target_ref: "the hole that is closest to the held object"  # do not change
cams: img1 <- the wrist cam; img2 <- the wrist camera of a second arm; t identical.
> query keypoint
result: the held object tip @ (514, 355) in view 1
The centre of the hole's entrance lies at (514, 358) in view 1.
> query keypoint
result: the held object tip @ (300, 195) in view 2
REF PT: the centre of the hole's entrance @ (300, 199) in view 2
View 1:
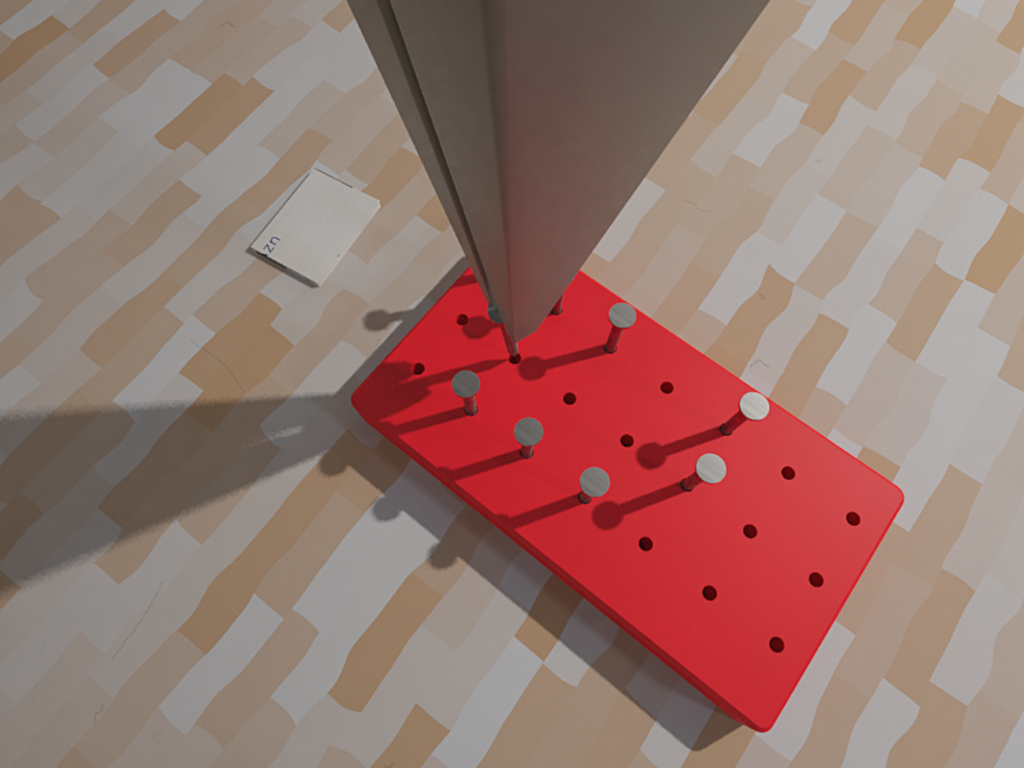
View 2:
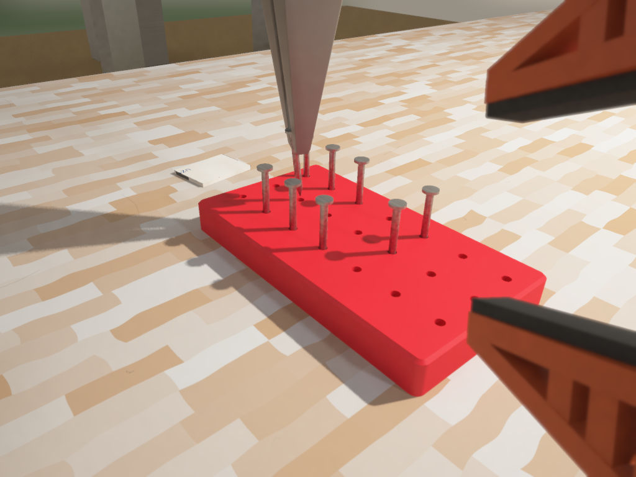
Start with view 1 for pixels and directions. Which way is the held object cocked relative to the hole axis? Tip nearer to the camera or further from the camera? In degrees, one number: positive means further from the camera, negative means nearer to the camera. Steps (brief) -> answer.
If it were straight, the held object would be seen about 22° from end-on
It's seen about 20° from end-on
Its top leans 22 - 20 = 2° nearer to the camera, so its tip points further from the camera
So: 2

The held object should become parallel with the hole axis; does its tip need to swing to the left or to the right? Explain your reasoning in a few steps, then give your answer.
Tip at (514, 355)
10 mm back along its center line: (510, 341)
If it were straight, that would be at (514, 339)
The difference has a component of 3.9 px to the left
At about 4.22 px/mm, that's 3.9 / 4.22 = 0.9 mm
Its top leans asin(0.9 / 10) = 5° that way, so its tip points to the right
So: Left

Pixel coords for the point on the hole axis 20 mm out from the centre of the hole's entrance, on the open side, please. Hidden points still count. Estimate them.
(515, 325)

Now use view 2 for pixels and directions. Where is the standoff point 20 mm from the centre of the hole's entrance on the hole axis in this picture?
(300, 154)

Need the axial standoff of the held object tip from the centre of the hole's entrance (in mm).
1.7 mm

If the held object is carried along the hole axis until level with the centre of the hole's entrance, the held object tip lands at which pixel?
(300, 199)

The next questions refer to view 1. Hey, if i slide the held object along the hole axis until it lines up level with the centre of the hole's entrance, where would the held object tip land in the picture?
(514, 357)
